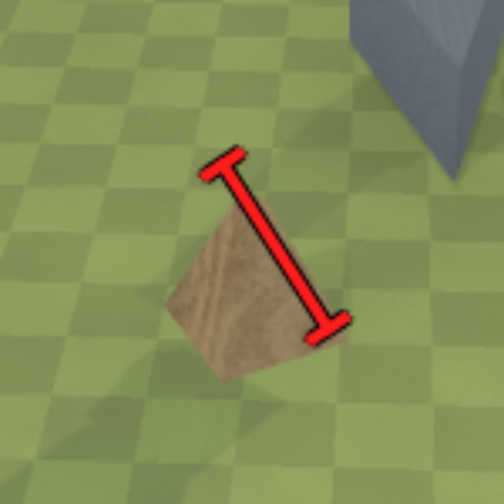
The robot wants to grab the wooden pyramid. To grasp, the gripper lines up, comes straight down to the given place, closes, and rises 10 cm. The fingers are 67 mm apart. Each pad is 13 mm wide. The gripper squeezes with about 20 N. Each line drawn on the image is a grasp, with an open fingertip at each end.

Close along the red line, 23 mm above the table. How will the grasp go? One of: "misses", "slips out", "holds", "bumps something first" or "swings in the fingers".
holds
